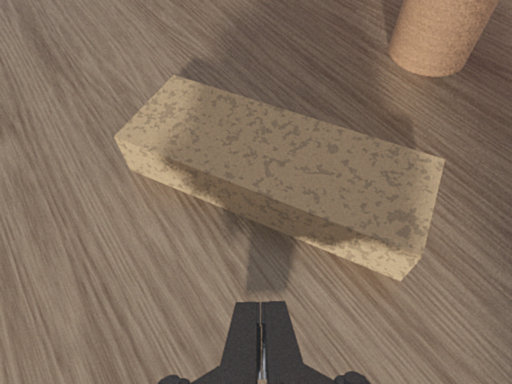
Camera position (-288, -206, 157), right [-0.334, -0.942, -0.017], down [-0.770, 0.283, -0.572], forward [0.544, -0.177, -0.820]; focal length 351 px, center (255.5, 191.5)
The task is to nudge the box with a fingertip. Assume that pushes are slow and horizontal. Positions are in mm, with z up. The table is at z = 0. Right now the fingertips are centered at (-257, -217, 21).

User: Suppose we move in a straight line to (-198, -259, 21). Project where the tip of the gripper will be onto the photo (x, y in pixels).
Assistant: (301, 177)

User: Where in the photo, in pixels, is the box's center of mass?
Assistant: (272, 165)

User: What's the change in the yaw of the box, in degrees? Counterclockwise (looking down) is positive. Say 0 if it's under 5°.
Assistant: 17
